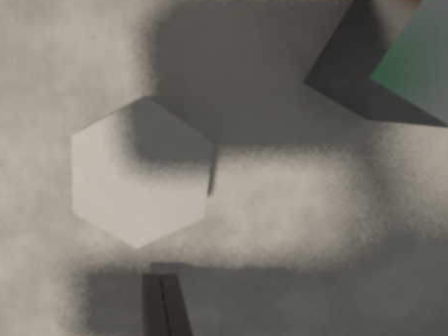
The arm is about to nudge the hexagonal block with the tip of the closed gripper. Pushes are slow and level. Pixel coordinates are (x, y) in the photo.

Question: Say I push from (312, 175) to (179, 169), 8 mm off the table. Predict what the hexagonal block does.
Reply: It slides along with almost no turn.
